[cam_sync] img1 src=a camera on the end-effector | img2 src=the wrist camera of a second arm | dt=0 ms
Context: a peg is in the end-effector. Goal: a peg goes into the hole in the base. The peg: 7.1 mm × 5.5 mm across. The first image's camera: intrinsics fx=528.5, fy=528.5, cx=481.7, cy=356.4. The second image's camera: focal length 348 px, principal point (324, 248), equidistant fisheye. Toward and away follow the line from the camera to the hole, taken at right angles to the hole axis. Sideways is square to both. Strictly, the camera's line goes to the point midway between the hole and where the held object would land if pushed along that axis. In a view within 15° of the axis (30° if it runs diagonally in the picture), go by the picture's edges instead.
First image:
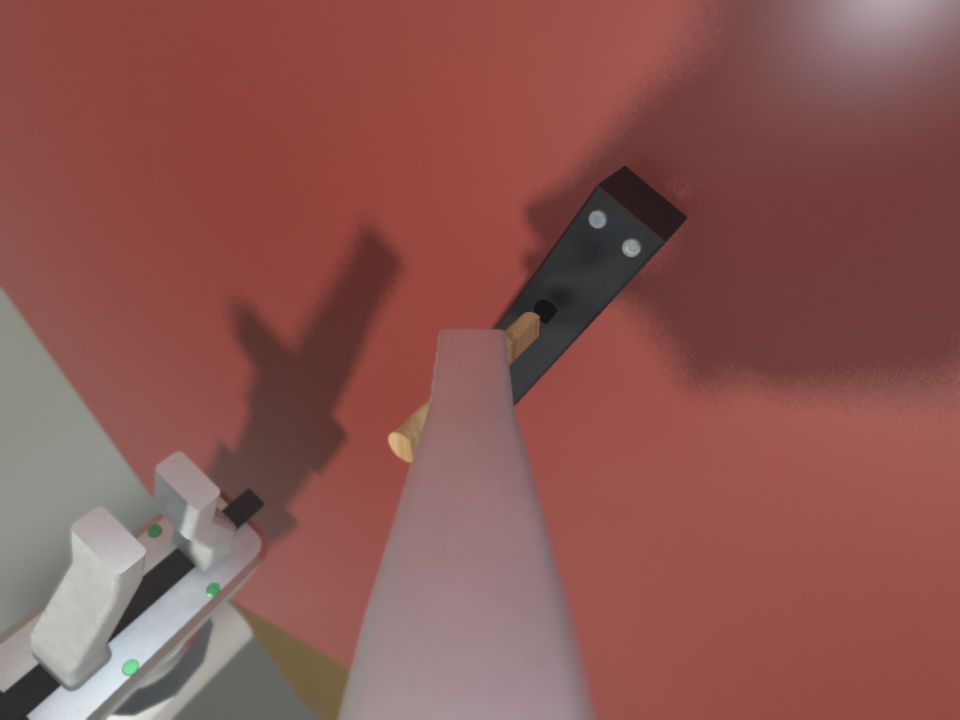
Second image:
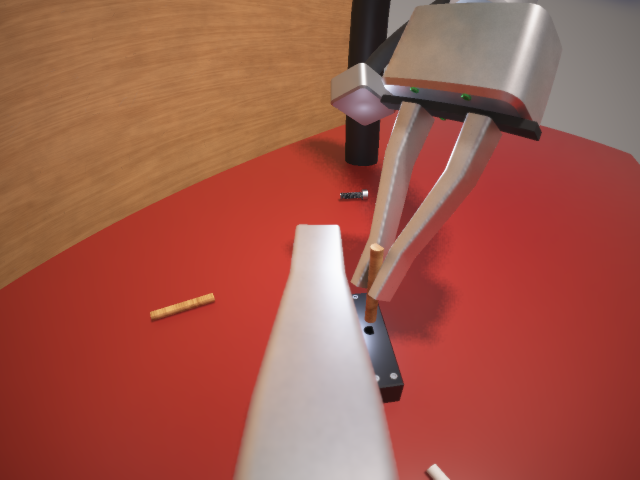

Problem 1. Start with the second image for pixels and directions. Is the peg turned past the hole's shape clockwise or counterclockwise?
counterclockwise
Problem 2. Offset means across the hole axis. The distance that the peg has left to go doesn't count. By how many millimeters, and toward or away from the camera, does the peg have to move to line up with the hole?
1 mm toward the camera.
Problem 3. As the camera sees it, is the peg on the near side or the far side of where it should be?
the far side
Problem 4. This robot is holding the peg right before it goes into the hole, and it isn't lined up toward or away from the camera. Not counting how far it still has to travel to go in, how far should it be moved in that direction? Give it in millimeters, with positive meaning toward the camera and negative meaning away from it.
+1 mm
